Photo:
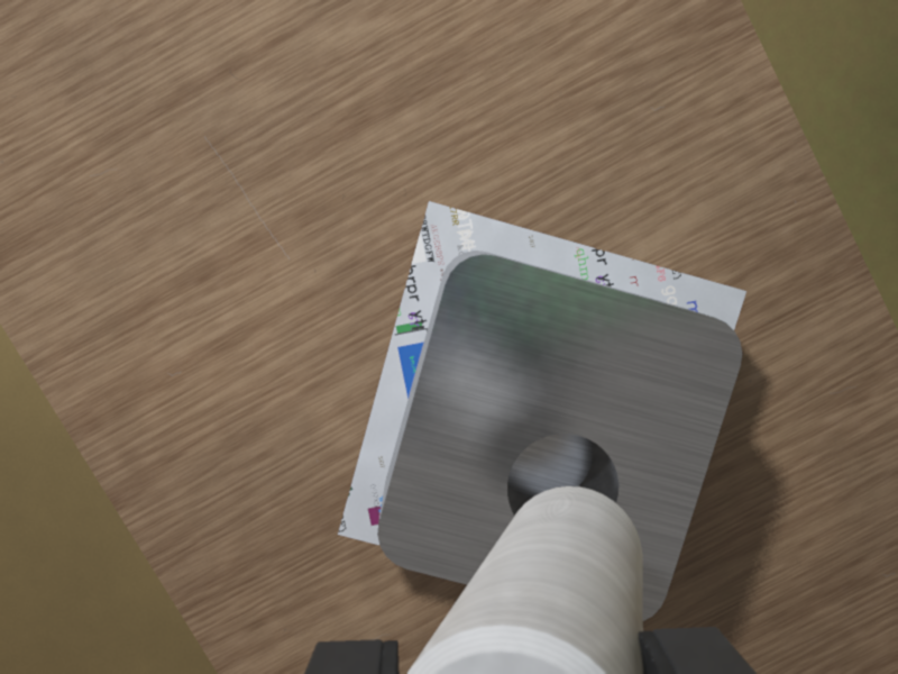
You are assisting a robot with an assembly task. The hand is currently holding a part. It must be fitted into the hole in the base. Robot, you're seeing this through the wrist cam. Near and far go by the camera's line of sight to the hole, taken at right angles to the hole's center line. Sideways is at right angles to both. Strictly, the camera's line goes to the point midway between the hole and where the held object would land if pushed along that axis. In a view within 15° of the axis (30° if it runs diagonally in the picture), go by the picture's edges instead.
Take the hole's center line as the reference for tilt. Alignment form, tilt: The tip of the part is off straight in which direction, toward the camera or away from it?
The tip is off straight by 12° away from the camera.
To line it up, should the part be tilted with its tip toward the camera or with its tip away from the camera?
Tilt it 12° with its tip toward the camera.
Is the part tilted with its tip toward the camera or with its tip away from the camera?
It's tilted 12° with its tip away from the camera.
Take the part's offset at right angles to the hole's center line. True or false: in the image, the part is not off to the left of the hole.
False
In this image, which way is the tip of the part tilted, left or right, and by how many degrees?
Right, 10 degrees
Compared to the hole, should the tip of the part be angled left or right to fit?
Left.
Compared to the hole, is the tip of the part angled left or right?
Right.
